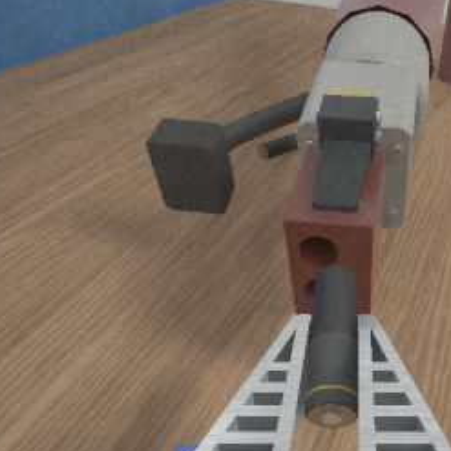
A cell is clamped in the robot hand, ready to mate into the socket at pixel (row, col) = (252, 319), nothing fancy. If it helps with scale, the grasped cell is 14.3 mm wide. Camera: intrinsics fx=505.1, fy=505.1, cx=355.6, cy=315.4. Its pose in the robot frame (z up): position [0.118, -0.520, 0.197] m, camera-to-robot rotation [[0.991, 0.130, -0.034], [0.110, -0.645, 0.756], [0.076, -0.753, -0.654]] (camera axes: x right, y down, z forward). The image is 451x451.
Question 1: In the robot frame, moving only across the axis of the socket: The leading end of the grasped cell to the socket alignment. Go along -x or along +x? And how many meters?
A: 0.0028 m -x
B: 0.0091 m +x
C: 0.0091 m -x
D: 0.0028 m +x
C

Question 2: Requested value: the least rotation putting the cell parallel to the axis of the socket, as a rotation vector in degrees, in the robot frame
[-1, 1, -7]

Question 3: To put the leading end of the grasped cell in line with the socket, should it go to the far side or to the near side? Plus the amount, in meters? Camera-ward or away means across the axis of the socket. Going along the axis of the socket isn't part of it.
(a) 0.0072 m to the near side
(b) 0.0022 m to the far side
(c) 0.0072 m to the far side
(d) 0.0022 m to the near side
c

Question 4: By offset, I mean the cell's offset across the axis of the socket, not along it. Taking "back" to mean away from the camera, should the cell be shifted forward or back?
back

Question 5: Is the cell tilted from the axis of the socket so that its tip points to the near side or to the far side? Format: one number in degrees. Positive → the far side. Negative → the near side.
0

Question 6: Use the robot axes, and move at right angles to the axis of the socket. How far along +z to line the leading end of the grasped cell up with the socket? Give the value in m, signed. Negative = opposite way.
-0.0058

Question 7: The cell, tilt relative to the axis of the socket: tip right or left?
left

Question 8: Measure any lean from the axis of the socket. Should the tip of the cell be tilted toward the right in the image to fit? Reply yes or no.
yes
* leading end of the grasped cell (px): (336, 281)
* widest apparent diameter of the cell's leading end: 43 px
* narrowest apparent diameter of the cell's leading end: 30 px
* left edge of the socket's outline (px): (299, 247)
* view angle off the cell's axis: 46°
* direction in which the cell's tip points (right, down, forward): [0.00, -0.77, 0.64]
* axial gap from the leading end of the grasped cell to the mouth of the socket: 0.0194 m
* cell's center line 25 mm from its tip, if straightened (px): (324, 339)
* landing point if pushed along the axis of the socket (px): (344, 243)
